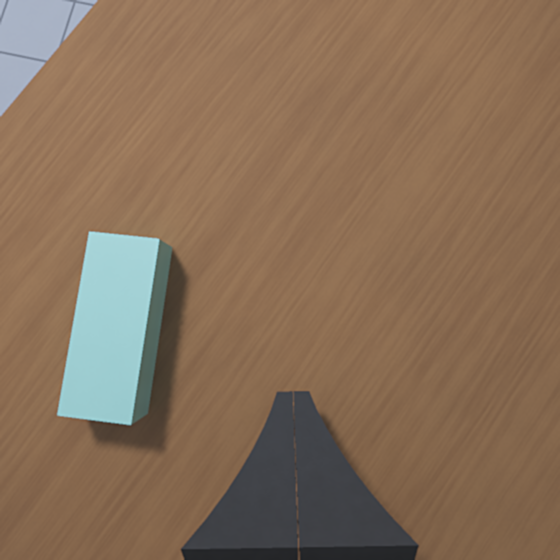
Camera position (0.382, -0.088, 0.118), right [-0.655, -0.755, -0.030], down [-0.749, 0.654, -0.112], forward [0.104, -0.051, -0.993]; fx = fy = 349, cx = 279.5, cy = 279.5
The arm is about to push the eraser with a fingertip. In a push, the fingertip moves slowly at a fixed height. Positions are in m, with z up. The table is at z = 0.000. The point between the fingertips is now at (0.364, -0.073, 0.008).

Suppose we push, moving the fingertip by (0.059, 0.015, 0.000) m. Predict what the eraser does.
It slides, and turns counterclockwise by about 15° (seen from above).
